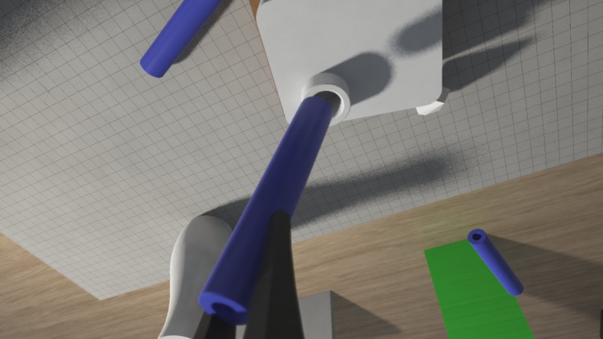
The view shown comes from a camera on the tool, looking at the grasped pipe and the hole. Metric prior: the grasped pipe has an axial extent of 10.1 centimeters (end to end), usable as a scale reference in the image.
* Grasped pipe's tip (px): (316, 111)
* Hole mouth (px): (325, 106)
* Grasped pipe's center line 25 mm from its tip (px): (301, 143)
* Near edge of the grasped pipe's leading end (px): (315, 96)
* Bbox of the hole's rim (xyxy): [309, 91, 342, 120]
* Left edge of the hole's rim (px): (309, 107)
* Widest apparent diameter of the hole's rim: 33 px
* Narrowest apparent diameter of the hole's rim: 29 px
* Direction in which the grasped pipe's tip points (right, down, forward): [0.27, -0.64, 0.71]
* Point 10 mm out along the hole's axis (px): (326, 116)
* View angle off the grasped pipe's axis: 35.5 deg
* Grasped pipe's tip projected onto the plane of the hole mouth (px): (315, 97)
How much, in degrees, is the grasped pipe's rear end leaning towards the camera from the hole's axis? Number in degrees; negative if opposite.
-1.2
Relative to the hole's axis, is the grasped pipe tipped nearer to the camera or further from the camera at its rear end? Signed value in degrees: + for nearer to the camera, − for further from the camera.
-1.2
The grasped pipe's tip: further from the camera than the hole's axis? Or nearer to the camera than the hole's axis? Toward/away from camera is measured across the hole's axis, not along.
Nearer
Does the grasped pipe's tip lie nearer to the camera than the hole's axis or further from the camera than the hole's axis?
Nearer
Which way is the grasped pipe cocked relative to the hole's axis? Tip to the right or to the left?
Right
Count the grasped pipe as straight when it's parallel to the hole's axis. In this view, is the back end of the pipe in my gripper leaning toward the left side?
Yes
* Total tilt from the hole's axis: 15.0 deg
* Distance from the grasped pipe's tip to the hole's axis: 7 mm
